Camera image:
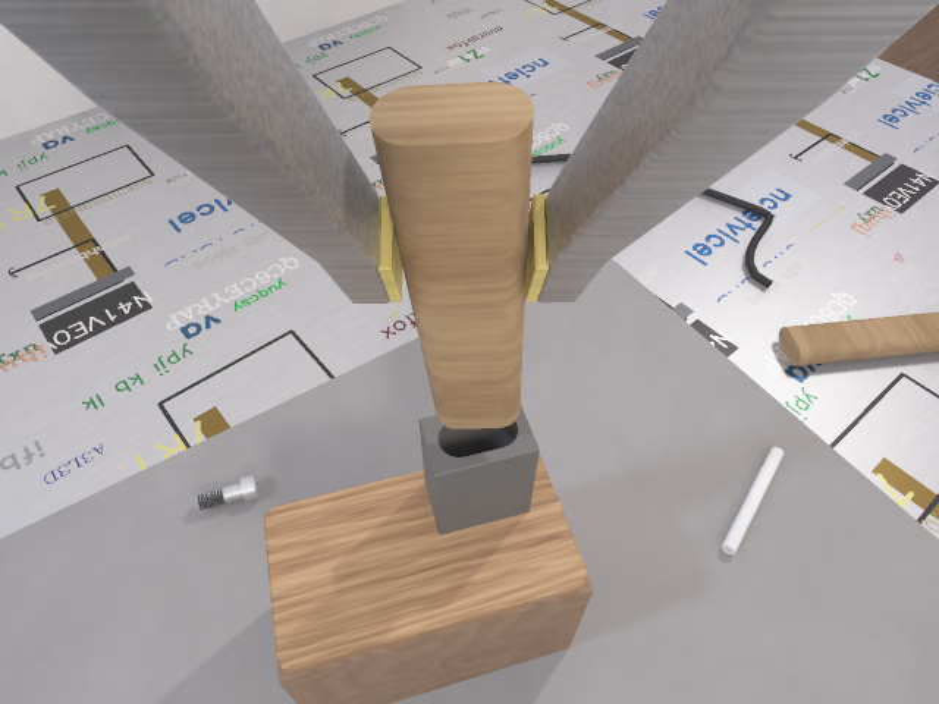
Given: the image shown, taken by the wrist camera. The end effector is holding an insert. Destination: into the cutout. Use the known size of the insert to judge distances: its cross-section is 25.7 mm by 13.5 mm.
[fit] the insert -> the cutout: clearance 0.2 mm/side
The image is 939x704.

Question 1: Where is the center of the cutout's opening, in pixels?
(478, 433)
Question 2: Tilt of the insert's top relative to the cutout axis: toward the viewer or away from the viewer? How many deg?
Toward, 10.4°
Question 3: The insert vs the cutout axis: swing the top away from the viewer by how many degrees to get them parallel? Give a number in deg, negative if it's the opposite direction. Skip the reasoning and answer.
10.4
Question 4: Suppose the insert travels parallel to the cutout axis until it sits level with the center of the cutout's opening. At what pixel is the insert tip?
(477, 431)
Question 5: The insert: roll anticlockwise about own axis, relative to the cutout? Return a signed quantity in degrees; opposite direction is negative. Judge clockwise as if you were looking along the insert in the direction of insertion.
-15.3
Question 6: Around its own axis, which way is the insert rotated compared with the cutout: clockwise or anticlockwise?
Clockwise
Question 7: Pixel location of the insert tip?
(478, 408)
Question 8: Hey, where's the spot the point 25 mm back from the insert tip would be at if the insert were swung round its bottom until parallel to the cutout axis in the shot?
(479, 356)
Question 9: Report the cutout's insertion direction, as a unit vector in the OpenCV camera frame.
[0.00, 0.63, 0.77]
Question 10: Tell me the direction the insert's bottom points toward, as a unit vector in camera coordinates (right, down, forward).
[0.05, 0.48, 0.87]
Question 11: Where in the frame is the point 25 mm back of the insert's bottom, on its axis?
(474, 370)
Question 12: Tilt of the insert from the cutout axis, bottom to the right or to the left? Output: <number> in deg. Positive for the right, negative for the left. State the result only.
2.7
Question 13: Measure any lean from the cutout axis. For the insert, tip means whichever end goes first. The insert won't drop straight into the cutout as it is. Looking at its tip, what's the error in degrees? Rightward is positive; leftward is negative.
+2.7°
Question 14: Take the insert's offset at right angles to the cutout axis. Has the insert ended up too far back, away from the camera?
Yes
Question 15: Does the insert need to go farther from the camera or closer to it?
Closer to the camera, by 0.8 mm.
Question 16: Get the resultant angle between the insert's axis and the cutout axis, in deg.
10.7°
